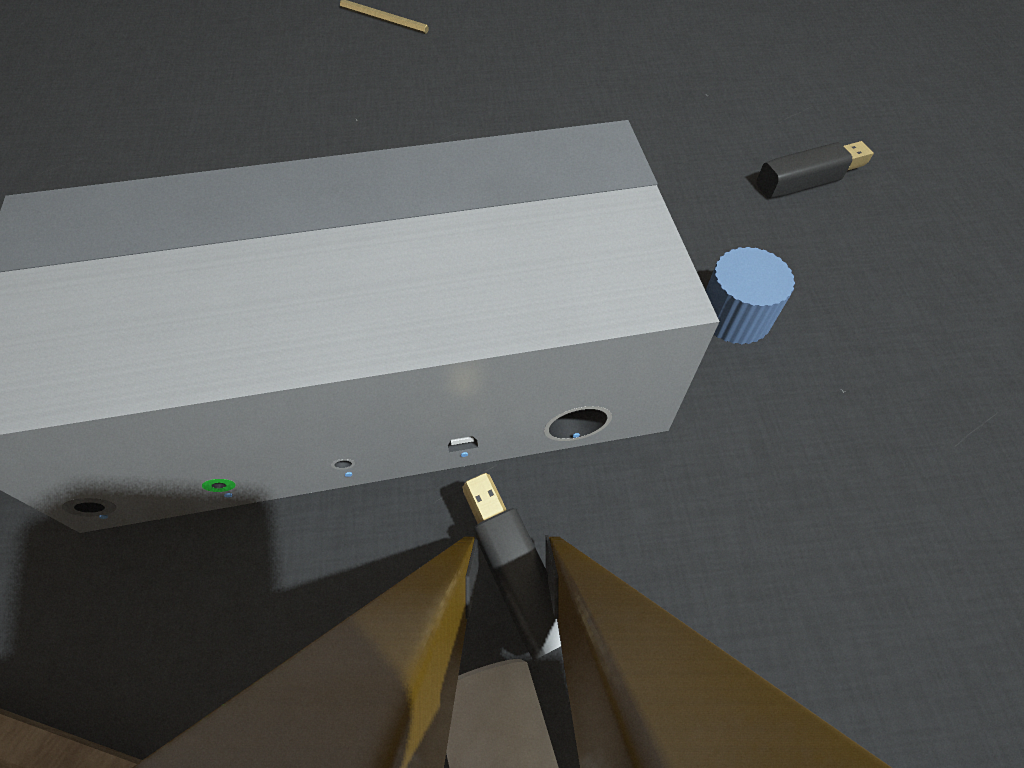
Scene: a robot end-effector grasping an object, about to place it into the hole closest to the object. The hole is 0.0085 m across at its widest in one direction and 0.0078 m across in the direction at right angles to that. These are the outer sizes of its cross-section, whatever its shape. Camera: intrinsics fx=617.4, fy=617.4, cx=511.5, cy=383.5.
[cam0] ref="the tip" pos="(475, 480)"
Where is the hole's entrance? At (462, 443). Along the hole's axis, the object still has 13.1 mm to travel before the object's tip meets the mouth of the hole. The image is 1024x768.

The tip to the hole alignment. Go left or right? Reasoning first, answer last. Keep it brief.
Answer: Tip at (475, 480), hole at (462, 443)
Gap along the axis ≈ 13.1 mm
Pushed straight in, it lands at (468, 438)
Its miss has a component of 6.7 px right
Scale that way ≈ 3.56 px/mm
Offset = 6.7 / 3.56 = 1.9 mm
=> left

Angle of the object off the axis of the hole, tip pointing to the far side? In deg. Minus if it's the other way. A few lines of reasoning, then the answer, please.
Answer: If it were straight, the object would be seen about 67° from end-on
It's seen about 74° from end-on
Its back end leans 74 - 67 = 7° to the far side, so its tip points to the near side
=> -7

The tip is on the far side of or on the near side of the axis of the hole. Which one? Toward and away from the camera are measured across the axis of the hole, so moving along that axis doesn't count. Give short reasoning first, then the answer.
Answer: Tip at (475, 480), hole at (462, 443)
Gap along the axis ≈ 13.1 mm
Pushed straight in, it lands at (468, 438)
Its miss has a component of 4.7 px to the near side
Scale that way ≈ 1.6 px/mm
Offset = 4.7 / 1.6 = 2.9 mm
=> near side

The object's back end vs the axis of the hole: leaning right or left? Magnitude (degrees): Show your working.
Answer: Tip at (475, 480)
30 mm back along its center line: (525, 585)
If it were straight, that would be at (495, 593)
The difference has a component of 31.2 px right
At about 4.05 px/mm, that's 31.2 / 4.05 = 7.7 mm
Its back end leans asin(7.7 / 30) = 15° that way, so its tip points left
=> right, 15°
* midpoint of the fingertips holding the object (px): (512, 551)
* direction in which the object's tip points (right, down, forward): [-0.43, -0.81, 0.39]
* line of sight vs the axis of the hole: 63°
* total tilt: 16°
